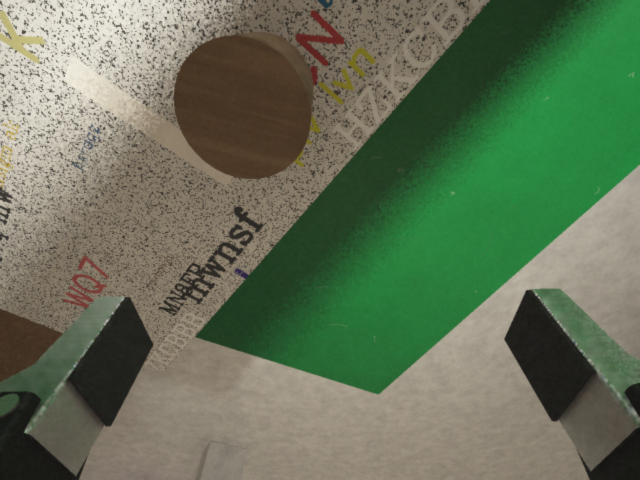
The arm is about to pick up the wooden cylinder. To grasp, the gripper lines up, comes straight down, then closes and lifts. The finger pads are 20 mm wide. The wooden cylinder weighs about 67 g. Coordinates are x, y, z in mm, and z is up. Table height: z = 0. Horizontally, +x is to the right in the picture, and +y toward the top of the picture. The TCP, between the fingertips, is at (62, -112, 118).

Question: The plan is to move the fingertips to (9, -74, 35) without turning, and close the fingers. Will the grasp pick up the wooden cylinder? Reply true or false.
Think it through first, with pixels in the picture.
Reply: Open fingertips: (82, 113) and (323, 106)
Their height above the table: 35 mm
Way in: clear.
The fingers overlap it by 21 mm from their tips.
Width at the pads: 50 mm
Once gripped, the pads press on it head-on.
Weight: about 67 g
Center of mass: (256, 100), 2 mm horizontally from the middle of where it's gripped
The pads can hold that.
Answer: true

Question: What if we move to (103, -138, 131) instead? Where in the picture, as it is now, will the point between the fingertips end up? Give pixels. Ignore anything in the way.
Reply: (464, 412)

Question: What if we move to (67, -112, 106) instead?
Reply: (340, 288)

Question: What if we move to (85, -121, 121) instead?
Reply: (405, 346)

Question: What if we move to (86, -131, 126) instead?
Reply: (405, 384)
